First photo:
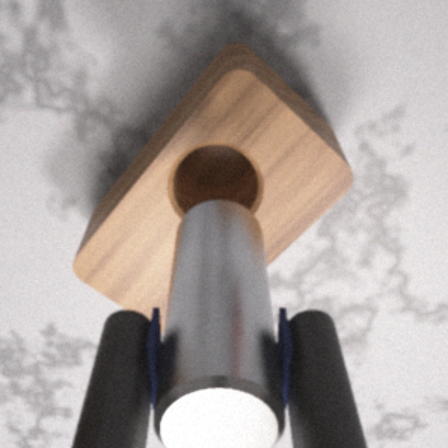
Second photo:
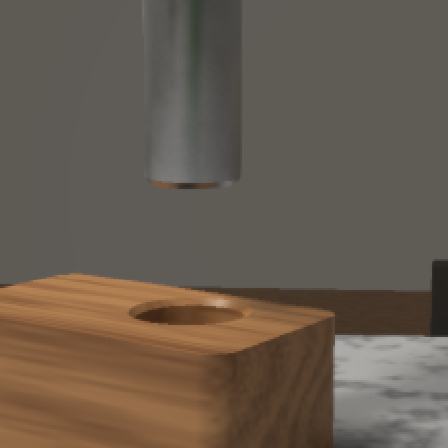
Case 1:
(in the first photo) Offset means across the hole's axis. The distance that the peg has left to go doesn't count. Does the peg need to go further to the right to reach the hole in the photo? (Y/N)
N
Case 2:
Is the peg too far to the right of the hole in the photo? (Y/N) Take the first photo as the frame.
Y
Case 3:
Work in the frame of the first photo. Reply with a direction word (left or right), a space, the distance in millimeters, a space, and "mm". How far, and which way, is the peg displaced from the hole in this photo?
right 2 mm
